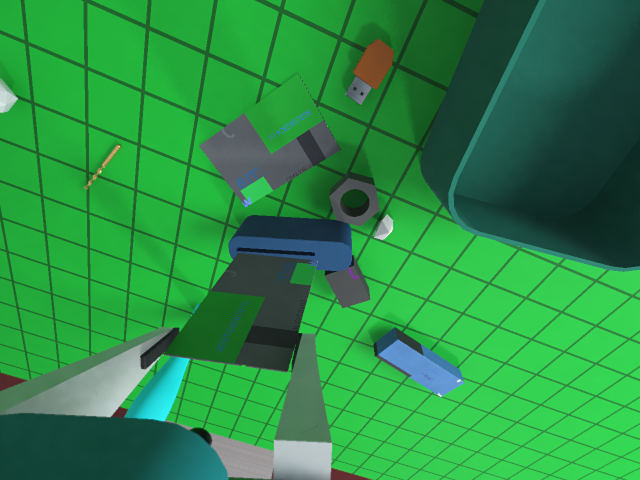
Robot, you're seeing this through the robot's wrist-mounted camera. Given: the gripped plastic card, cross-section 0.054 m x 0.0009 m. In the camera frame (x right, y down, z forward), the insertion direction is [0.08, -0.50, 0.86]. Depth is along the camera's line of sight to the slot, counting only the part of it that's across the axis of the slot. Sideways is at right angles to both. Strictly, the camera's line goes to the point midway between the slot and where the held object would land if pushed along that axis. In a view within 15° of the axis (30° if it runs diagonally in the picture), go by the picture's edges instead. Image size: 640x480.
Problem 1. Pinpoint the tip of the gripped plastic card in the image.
(277, 257)
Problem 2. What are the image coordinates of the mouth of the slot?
(275, 251)
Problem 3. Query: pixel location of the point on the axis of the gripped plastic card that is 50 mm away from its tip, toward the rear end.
(252, 306)
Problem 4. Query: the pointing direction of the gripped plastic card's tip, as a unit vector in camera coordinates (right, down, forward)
[0.14, -0.49, 0.86]
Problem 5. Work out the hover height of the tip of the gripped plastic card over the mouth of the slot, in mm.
13.1 mm
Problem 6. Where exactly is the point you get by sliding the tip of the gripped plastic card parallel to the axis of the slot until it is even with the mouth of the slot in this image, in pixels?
(281, 247)
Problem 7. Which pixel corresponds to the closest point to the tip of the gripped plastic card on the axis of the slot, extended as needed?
(271, 261)
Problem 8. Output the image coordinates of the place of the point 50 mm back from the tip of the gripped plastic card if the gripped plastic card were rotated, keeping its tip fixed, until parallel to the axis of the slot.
(258, 307)
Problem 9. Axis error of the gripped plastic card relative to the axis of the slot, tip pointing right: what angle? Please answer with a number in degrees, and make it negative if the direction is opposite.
3
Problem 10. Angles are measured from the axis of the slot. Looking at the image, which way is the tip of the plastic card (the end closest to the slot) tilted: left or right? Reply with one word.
right
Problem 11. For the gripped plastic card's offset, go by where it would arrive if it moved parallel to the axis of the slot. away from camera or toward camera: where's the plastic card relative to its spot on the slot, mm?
toward camera, 5.4 mm
